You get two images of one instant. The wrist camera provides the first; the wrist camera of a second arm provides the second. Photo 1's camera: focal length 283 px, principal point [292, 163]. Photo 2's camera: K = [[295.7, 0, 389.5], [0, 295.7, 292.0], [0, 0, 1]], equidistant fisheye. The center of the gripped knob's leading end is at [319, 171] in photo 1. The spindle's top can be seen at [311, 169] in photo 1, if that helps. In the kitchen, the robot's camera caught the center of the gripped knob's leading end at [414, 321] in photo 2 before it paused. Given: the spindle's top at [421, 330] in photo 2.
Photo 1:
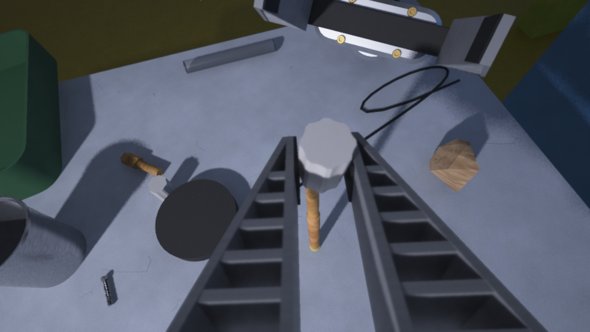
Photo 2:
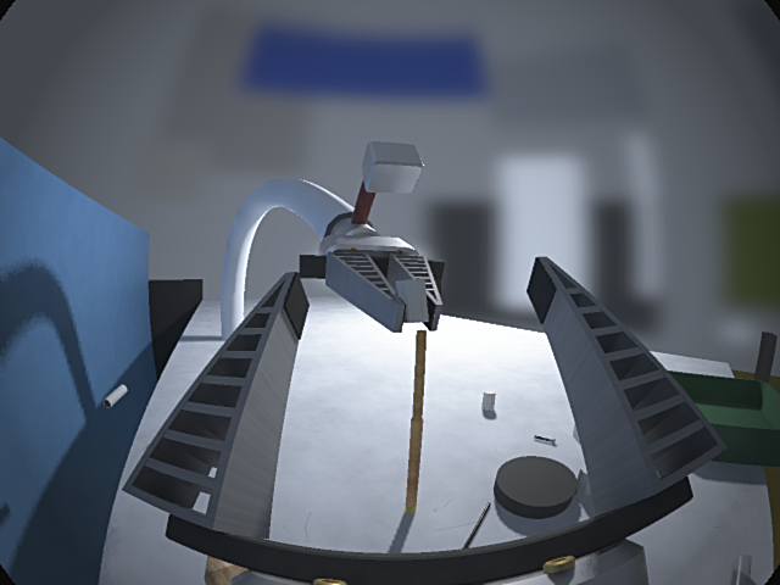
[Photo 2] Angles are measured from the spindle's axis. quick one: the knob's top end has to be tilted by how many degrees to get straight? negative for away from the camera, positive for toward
+3°
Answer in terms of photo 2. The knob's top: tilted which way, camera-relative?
Away from the camera.
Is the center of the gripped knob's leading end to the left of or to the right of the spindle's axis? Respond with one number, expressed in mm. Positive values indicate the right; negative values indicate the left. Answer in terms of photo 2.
-3.7
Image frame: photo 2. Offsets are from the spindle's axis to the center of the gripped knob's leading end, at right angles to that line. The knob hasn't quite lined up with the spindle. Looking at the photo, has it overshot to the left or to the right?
It has overshot to the left.
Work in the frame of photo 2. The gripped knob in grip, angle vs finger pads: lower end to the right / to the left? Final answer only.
Right
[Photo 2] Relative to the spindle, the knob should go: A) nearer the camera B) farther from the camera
A
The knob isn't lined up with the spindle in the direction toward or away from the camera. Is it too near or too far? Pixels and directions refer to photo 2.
Too far
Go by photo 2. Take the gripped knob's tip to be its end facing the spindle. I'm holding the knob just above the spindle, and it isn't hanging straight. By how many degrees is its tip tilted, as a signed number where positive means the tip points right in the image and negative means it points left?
7°
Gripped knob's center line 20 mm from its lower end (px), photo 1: [327, 143]
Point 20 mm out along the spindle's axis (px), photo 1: [310, 136]
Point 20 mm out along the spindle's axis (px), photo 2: [422, 289]
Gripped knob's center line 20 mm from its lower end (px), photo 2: [410, 281]
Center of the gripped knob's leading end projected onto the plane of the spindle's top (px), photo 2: [414, 329]
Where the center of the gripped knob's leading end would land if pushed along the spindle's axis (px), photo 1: [319, 177]
